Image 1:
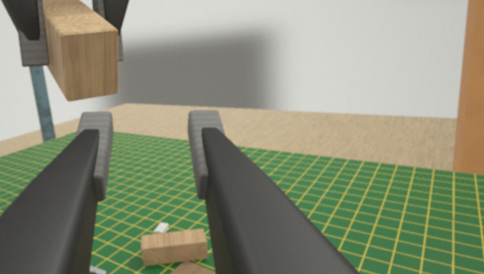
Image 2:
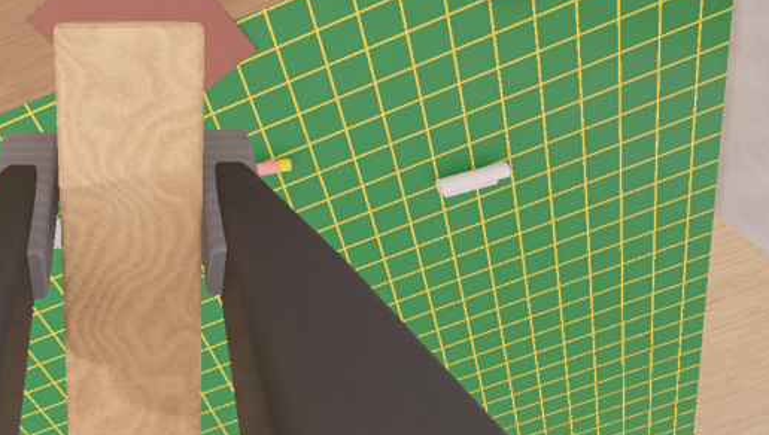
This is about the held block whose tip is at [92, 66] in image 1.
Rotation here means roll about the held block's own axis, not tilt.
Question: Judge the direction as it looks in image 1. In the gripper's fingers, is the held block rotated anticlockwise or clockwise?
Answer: anticlockwise

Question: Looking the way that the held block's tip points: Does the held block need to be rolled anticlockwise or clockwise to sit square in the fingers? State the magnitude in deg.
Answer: 4 deg anticlockwise

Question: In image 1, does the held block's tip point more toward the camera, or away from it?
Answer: toward
